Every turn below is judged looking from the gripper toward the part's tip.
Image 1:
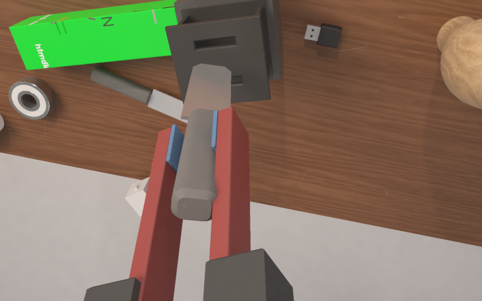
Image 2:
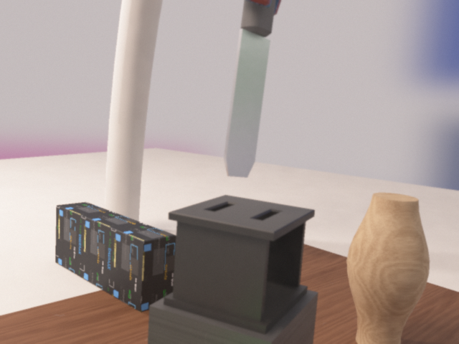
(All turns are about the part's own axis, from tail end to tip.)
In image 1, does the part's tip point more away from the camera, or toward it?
Away
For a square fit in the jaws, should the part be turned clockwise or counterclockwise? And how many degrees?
Counterclockwise, 31°
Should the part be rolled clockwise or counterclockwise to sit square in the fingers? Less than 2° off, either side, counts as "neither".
Counterclockwise
